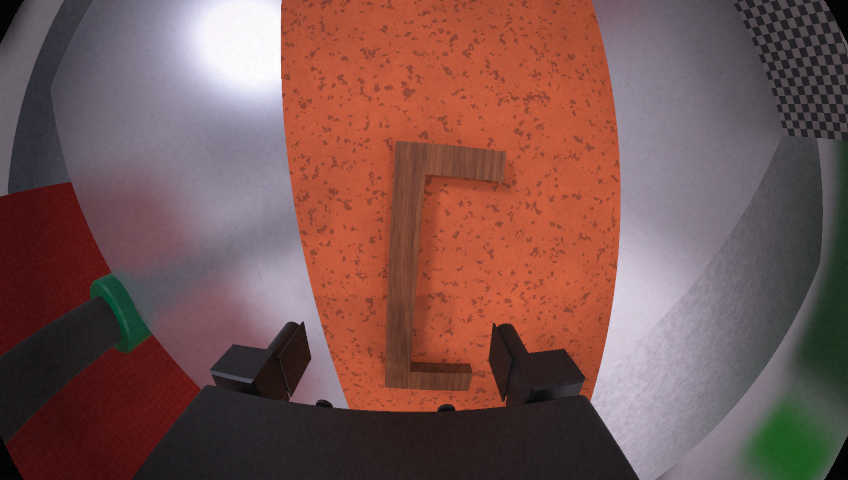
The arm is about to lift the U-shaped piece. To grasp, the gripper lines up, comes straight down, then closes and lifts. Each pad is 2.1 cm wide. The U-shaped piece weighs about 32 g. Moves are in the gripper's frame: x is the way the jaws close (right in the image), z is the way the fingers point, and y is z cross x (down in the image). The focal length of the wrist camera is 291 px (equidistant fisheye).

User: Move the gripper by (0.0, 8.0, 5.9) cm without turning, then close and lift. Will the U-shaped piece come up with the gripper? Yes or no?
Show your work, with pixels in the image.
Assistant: Open fingertips: (351, 384) and (461, 385)
Their height above the table: 0.7 cm
Way in: a finger hits the U-shaped piece at (462, 390).
Answer: No
